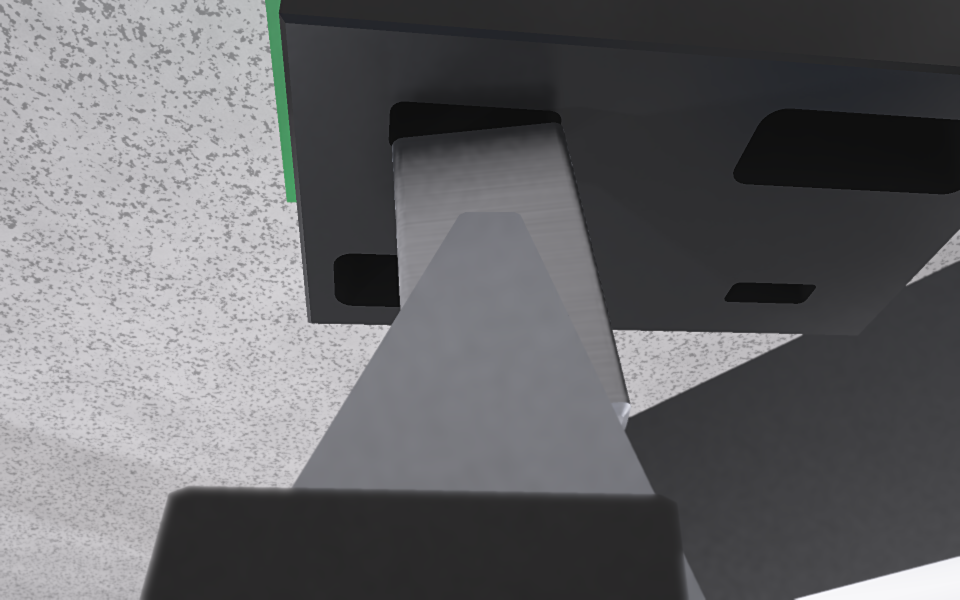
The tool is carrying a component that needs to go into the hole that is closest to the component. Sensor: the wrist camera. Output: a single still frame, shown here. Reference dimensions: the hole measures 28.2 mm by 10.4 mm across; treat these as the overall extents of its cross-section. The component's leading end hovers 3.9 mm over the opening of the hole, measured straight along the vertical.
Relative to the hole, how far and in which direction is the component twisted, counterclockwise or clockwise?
It's twisted 10° counterclockwise.

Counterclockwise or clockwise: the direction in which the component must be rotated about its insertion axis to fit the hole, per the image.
clockwise

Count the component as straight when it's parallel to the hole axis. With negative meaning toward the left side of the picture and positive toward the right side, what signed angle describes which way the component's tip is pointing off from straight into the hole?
-2°

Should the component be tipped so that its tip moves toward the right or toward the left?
Its tip should move toward the right.

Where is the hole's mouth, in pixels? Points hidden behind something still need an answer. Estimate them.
[474, 131]

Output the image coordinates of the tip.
[478, 147]

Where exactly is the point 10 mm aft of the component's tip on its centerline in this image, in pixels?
[484, 192]

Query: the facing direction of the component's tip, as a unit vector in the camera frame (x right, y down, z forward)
[-0.10, -0.82, 0.57]

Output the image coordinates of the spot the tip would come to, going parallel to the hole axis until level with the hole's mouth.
[476, 131]
